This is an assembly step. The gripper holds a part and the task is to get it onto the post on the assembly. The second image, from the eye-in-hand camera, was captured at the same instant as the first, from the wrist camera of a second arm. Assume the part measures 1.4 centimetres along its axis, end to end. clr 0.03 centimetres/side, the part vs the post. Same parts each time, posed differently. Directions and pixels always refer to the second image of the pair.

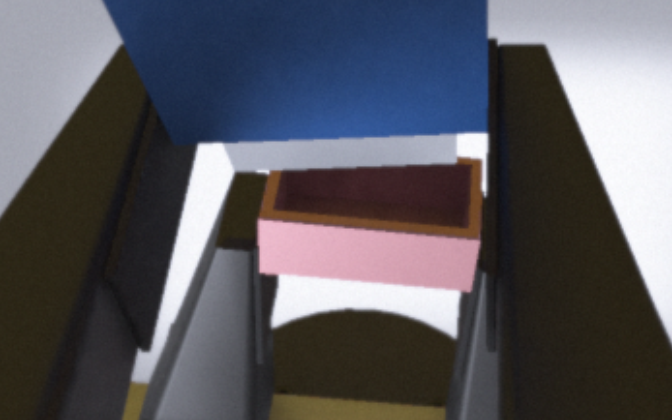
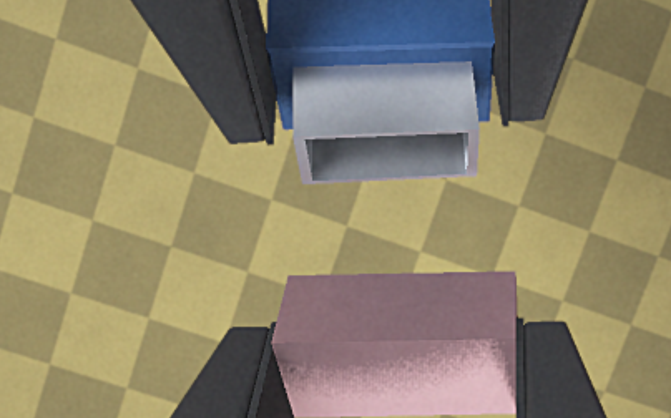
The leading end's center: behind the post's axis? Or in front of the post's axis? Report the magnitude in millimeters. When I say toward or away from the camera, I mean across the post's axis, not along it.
Behind, 3.9 mm

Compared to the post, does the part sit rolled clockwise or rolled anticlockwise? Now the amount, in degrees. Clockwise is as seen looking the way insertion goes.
Anticlockwise, 5 degrees

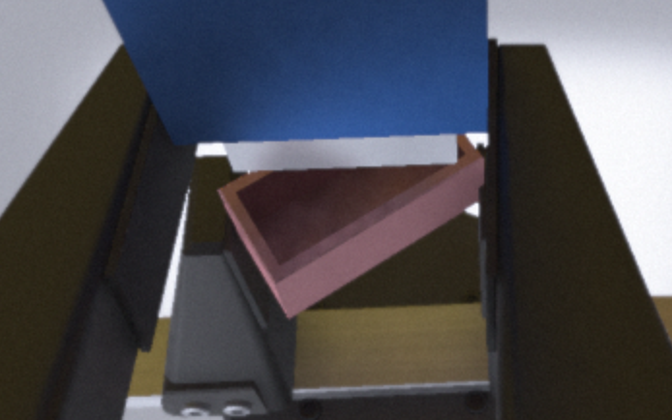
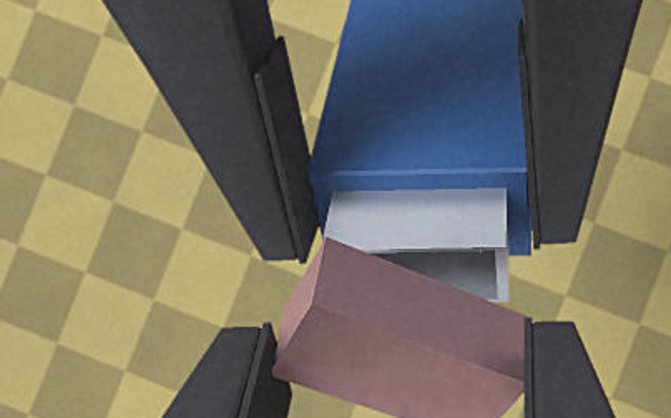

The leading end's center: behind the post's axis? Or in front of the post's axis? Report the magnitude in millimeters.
In front, 2.3 mm

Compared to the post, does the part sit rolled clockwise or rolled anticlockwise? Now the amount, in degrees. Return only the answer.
Clockwise, 31 degrees

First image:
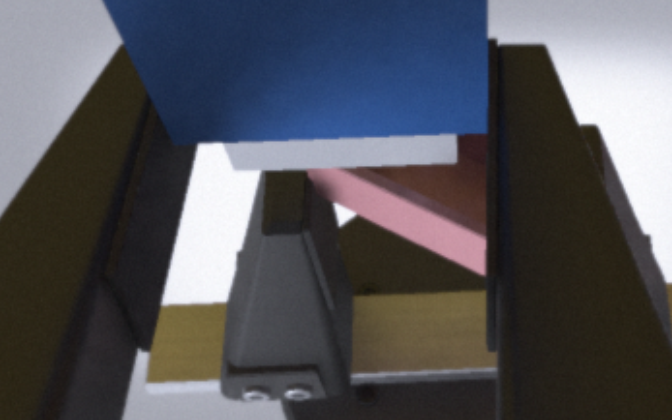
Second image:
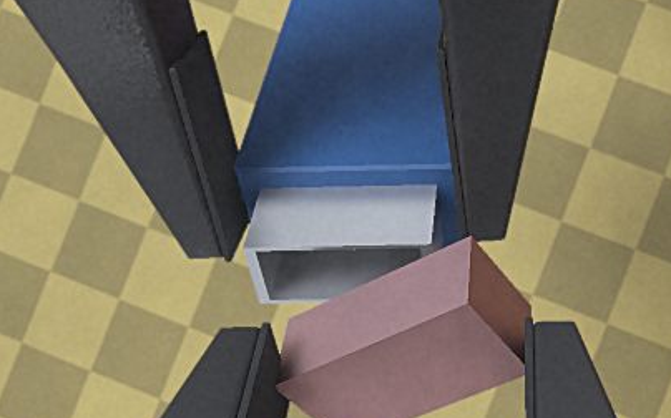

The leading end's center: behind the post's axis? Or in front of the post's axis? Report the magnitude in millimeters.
In front, 2.9 mm

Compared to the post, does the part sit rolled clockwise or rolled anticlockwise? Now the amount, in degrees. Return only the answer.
Anticlockwise, 29 degrees

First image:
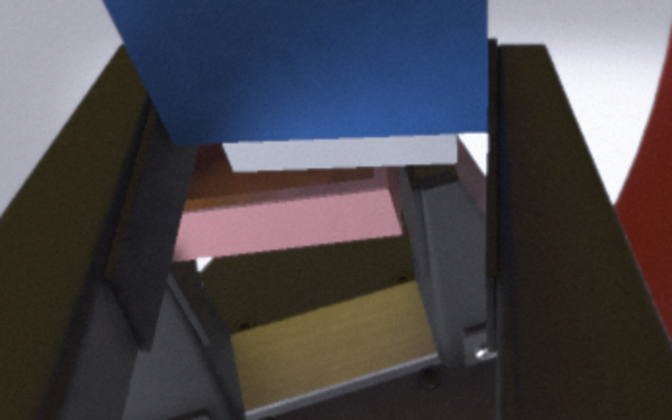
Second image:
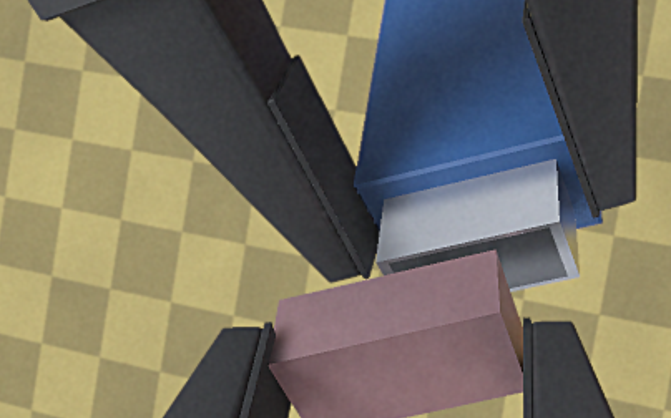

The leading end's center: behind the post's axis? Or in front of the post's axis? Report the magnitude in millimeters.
Behind, 4.6 mm

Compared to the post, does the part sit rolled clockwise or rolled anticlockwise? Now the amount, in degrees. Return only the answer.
Clockwise, 3 degrees

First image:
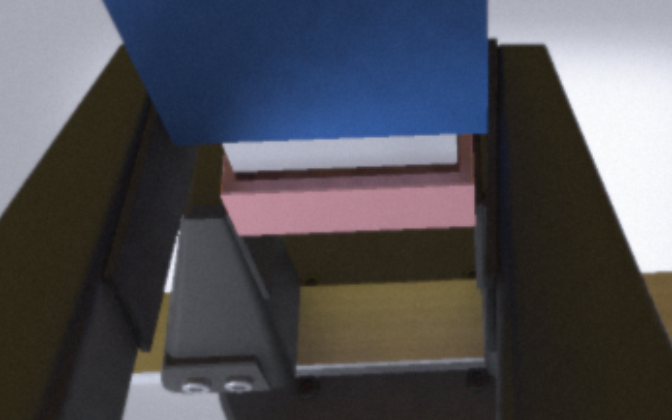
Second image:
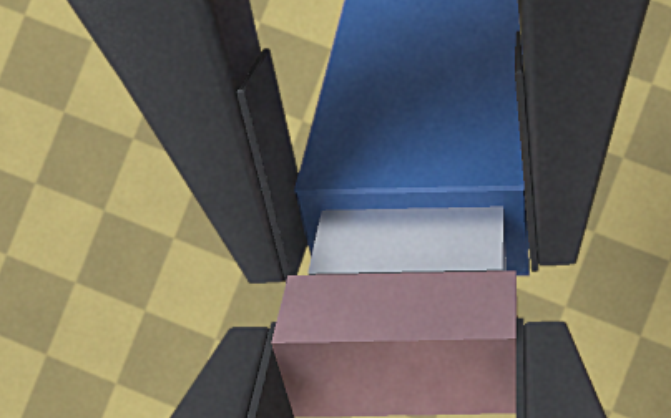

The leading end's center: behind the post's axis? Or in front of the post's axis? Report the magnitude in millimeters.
0.0 mm

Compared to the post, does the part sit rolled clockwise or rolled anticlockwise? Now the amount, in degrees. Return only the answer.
0 degrees

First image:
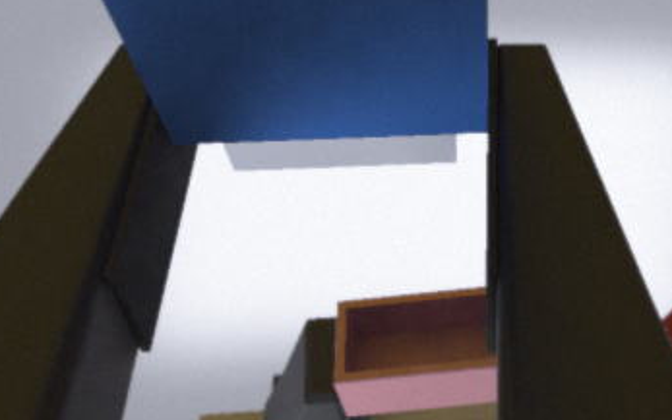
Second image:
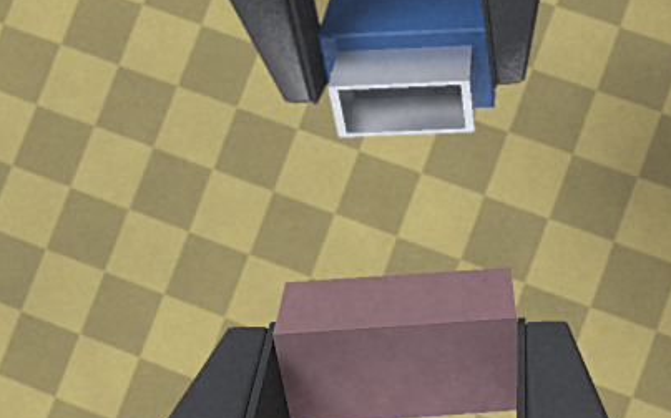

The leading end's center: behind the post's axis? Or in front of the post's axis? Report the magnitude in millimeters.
In front, 7.6 mm

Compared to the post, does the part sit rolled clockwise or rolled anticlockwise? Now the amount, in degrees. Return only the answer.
Clockwise, 1 degree
